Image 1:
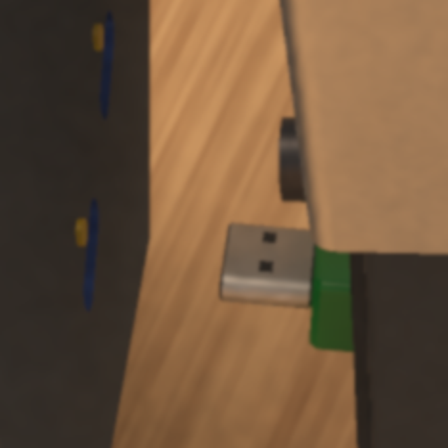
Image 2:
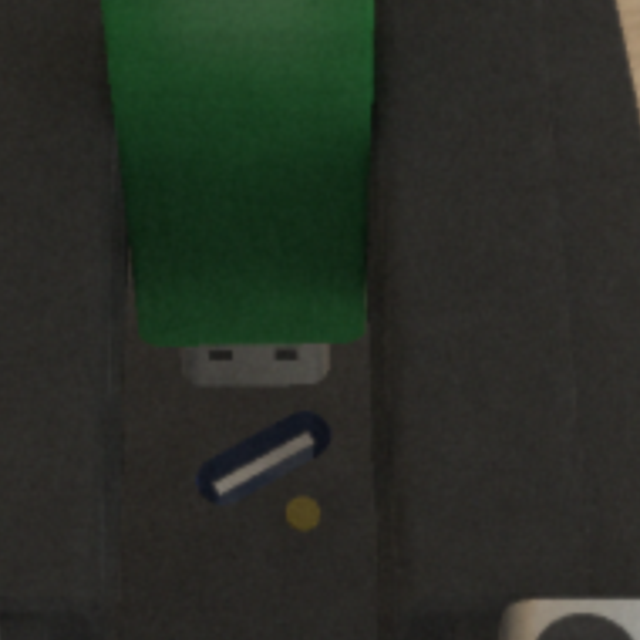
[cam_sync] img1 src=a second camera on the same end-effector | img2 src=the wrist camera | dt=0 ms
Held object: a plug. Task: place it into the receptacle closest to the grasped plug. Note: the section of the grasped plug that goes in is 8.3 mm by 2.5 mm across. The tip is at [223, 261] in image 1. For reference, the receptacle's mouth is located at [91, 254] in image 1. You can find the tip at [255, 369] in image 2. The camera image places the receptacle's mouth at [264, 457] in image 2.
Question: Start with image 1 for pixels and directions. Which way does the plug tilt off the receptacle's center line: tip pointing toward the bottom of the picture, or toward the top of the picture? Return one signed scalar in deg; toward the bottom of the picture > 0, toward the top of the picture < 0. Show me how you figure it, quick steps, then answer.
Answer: Tip at [223, 261]
10 mm back along its center line: [353, 272]
If it were straight, that would be at [353, 263]
The difference has a component of 8.8 px toward the bottom of the picture
At about 13.08 px/mm, that's 8.8 / 13.08 = 0.7 mm
Its back end leans asin(0.7 / 10) = 4° that way, so its tip points toward the top of the picture
Answer: -4
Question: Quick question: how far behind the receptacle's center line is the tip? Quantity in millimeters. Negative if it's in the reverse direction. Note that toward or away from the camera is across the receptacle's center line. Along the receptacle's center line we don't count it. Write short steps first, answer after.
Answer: Image 1: tip at [223, 261], receptacle at [91, 254]
Image 2: tip at [255, 369], receptacle at [264, 457]
Let g be the gap along the axis, d the offset away from image 1's camera, and s the offset downward in image 1
s ≈ 0.3 mm
In image 1 it looks 10.0 mm out along the axis: 0.98 g + 0.22 d = 10.0
In image 2 it looks -0.5 mm across the axis (right is positive): -0.81 d + 0.59 s = -0.5
Solving: g = 10.0 mm, d = 0.8 mm
Answer: 0.8
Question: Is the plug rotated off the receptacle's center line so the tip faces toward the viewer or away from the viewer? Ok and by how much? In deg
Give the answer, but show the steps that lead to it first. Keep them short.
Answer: If it were straight, the plug would be seen about 82° from end-on
It's seen about 87° from end-on
Its back end leans 87 - 82 = 5° away from the viewer, so its tip points toward the viewer
Answer: 5° toward
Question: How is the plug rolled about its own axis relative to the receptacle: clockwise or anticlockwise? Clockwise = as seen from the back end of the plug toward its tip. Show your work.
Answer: Across its tip, its midline runs from [223, 273] to [224, 247]
Matched to the receptacle, that would run from [224, 266] to [223, 254]
So it's rolled about 31° clockwise
Answer: clockwise
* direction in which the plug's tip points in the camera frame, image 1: [-0.99, -0.08, -0.08]
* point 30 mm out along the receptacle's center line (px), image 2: [266, 193]
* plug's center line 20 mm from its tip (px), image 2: [245, 147]
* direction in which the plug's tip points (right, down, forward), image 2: [0.04, 0.61, 0.79]
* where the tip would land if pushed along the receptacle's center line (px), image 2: [255, 446]
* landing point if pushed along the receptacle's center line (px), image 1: [93, 258]
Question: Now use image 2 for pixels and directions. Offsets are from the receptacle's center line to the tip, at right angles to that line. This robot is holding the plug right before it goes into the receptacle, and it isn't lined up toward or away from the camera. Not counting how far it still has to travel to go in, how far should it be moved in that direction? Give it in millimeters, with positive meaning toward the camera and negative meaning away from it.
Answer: +0.7 mm
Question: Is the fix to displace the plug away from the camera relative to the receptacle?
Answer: No
